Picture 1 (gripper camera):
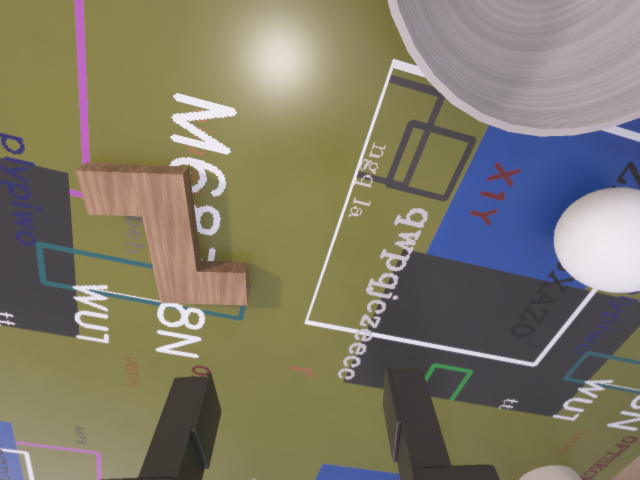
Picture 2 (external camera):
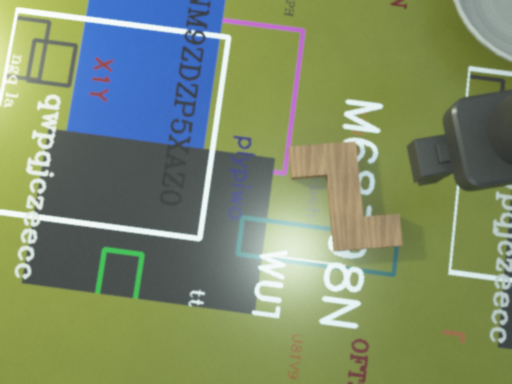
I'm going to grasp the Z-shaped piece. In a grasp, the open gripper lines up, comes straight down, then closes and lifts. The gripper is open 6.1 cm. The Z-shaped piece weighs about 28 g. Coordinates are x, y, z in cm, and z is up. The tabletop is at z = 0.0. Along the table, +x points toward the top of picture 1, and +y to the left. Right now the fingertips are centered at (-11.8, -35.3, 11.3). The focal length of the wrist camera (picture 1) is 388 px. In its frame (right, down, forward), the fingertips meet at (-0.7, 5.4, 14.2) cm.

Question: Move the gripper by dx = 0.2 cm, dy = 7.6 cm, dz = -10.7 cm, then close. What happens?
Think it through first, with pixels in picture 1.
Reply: Open fingertips: (125, 238) and (228, 234)
Their height above the table: 0.6 cm
Way in: clear.
The fingers overlap it by 0.6 cm from their tips.
Width at the pads: 2.6 cm
Once gripped, the pads press on it head-on.
Weight: about 28 g
Center of mass: (173, 240), 0.3 cm horizontally from the middle of where it's gripped
The pads can hold that.
Answer: It's held firmly, and lifts cleanly.

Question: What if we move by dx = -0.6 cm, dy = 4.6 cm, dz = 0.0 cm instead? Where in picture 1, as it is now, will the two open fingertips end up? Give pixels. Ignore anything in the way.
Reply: (93, 404) and (257, 398)

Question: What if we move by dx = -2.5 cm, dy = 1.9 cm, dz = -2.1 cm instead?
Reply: (191, 389) and (329, 383)

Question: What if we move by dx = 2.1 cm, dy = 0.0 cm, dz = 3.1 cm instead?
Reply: (182, 440) and (408, 431)

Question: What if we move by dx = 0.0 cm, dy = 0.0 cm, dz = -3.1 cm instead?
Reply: (231, 331) and (372, 326)
